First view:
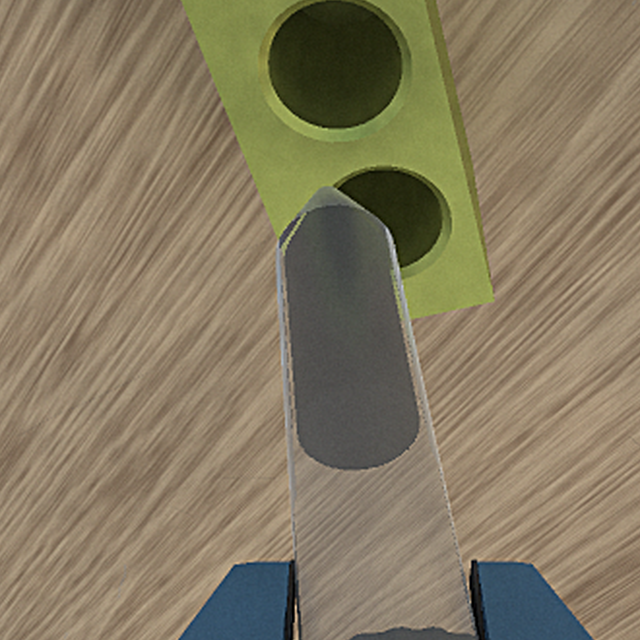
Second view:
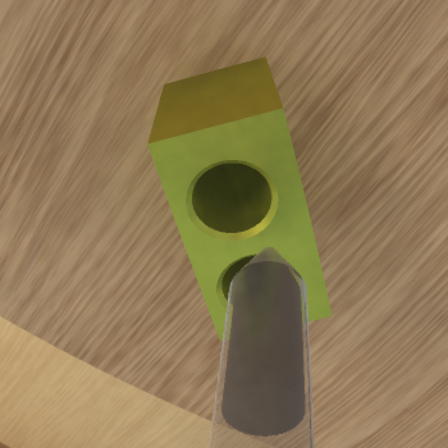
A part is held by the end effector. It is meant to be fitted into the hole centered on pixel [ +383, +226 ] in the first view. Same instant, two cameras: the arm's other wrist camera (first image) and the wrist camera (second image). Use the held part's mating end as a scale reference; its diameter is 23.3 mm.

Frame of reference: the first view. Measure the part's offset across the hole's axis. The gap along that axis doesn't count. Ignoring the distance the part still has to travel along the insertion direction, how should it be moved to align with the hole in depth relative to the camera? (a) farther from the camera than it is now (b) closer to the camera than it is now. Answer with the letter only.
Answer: a
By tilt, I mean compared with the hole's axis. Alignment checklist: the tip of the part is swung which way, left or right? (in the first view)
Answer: left
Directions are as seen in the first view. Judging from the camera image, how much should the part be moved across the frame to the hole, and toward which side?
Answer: 12 mm toward the right
